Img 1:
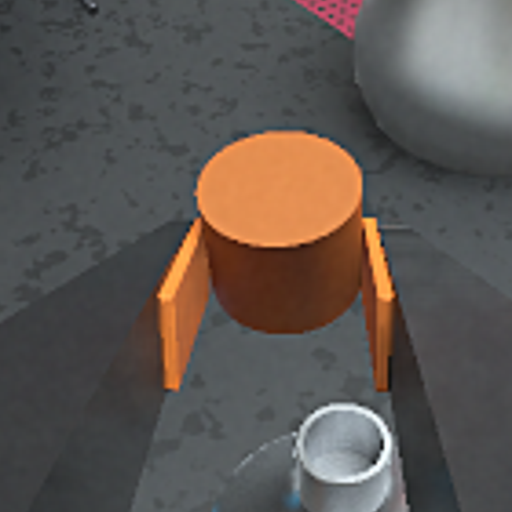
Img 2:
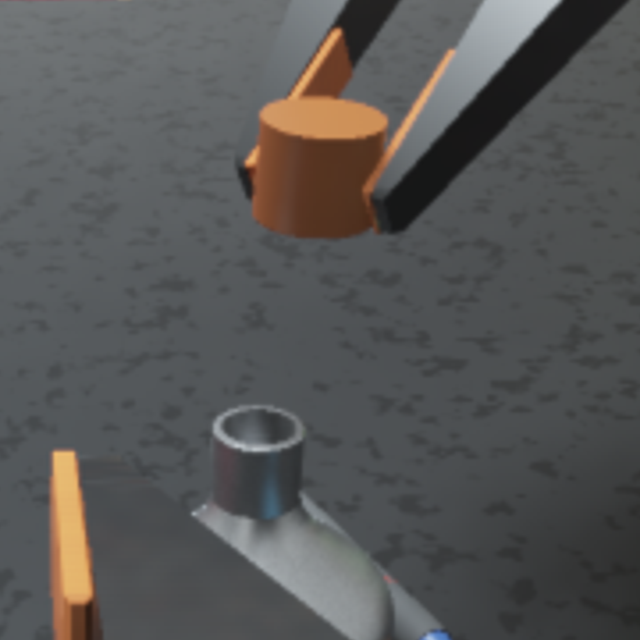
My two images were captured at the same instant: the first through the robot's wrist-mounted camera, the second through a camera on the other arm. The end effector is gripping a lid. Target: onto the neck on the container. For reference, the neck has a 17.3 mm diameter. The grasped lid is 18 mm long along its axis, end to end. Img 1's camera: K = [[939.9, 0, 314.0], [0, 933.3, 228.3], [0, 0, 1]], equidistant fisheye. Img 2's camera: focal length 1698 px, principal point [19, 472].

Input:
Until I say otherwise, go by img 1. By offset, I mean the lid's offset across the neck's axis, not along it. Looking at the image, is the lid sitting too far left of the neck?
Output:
Yes
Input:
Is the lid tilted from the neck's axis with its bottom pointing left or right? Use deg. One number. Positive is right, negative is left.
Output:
+2.1
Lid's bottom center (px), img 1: [287, 276]
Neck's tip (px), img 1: [343, 442]
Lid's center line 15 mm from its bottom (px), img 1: [280, 200]
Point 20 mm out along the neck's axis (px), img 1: [346, 377]
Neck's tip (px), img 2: [258, 426]
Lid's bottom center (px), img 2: [312, 216]
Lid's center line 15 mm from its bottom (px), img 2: [321, 133]
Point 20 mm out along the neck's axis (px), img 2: [263, 330]
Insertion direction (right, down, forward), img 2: [0.03, 0.86, 0.50]
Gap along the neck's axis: 4.41 cm
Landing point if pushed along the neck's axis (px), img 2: [299, 440]
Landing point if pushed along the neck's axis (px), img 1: [293, 442]
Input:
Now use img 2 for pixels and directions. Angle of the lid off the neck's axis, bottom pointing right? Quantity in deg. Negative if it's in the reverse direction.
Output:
-2.5
